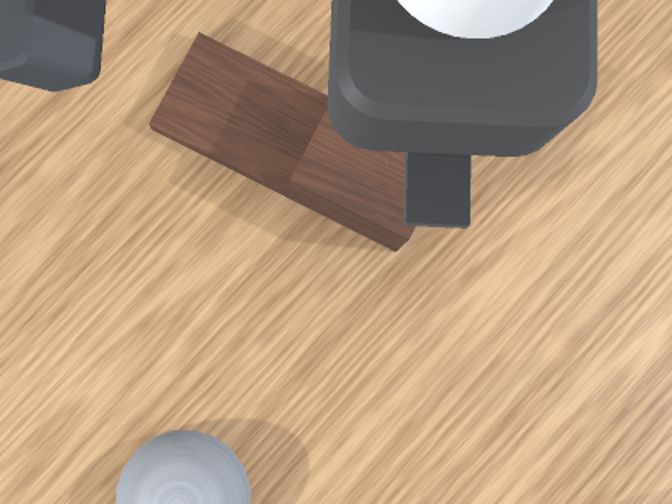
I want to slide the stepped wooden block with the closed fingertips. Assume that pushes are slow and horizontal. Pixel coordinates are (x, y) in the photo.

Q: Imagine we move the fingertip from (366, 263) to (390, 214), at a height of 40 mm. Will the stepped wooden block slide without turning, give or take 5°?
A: No
